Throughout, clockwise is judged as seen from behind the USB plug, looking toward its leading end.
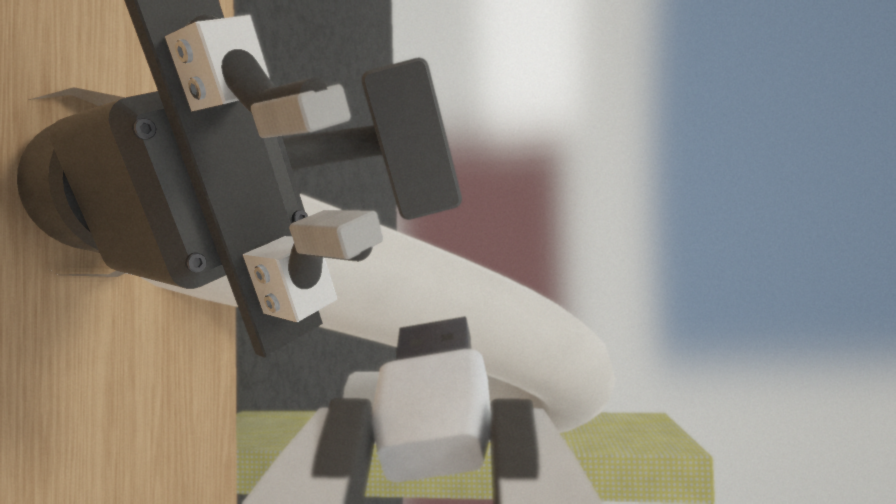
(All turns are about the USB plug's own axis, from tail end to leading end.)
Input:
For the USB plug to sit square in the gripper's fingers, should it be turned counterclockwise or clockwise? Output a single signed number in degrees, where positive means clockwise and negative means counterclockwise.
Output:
10
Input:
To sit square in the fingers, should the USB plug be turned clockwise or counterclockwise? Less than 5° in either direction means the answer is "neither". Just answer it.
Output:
clockwise
